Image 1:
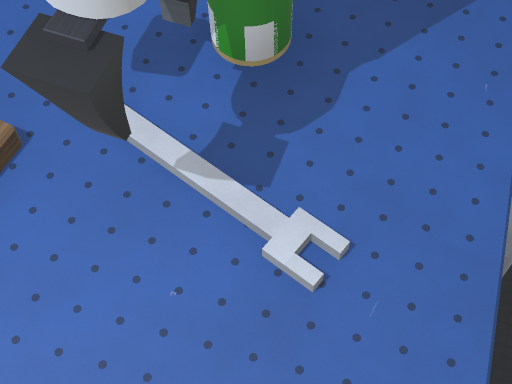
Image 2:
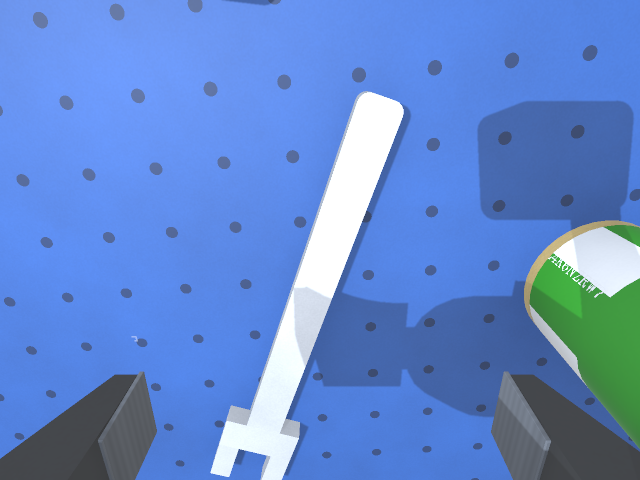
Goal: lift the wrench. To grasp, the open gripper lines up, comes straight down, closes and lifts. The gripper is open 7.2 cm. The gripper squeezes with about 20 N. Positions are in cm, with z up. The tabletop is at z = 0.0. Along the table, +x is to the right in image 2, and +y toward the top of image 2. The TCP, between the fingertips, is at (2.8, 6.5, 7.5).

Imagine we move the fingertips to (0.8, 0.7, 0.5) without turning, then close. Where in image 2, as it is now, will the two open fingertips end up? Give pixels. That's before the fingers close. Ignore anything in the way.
(191, 380) and (360, 380)

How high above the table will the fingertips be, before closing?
0.5 cm

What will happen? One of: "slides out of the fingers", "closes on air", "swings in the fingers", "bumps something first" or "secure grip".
secure grip
